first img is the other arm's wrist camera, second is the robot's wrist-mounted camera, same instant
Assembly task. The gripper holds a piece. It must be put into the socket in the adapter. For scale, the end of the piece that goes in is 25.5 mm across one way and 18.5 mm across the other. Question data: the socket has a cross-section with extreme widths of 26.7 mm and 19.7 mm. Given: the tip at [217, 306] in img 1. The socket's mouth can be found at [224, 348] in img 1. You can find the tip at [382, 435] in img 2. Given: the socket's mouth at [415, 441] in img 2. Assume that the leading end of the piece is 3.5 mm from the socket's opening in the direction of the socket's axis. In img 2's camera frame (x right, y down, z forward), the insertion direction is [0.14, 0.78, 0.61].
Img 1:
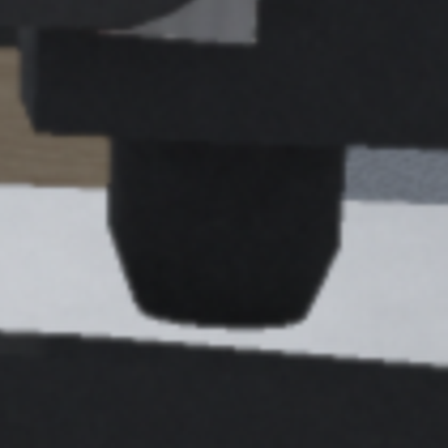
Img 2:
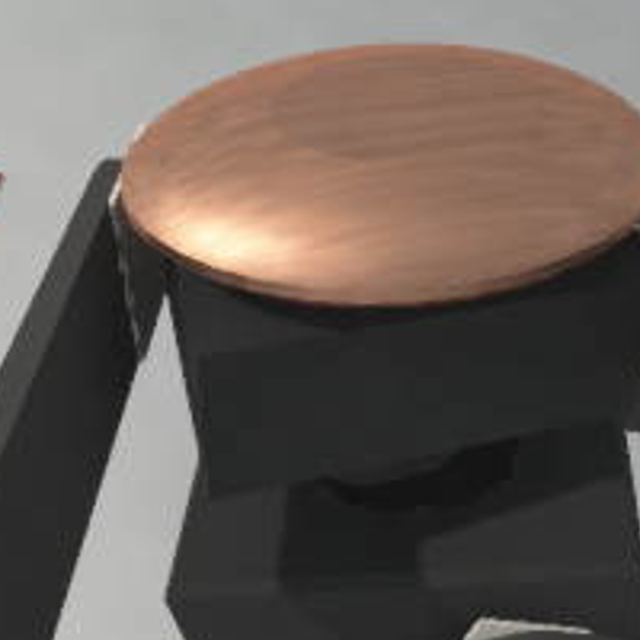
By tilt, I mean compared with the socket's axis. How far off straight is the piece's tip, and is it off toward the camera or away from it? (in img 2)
2°, away from the camera
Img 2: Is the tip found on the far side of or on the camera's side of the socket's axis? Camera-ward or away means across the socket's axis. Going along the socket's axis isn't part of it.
Camera's side
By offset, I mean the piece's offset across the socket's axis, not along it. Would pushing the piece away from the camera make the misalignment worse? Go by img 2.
No
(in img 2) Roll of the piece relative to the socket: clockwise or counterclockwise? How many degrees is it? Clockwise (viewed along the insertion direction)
Counterclockwise, 20°
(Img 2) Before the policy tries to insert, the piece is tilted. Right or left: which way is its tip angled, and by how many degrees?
Left, 12 degrees
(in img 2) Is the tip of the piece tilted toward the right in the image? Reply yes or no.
no
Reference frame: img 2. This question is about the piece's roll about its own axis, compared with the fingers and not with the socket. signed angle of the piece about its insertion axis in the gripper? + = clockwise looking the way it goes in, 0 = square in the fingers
-19°
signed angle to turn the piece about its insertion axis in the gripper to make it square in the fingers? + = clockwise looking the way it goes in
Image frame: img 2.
+19°
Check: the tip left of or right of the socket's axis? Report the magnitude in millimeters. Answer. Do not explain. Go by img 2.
Left, 3.9 mm
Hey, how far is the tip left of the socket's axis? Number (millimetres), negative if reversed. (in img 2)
+3.9
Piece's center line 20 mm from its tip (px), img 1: [228, 62]
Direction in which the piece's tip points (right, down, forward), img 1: [-0.05, 0.95, 0.31]
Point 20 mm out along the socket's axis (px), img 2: [391, 330]
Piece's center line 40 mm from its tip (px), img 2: [401, 178]
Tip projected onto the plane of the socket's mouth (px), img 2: [387, 453]
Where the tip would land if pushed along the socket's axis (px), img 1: [214, 347]
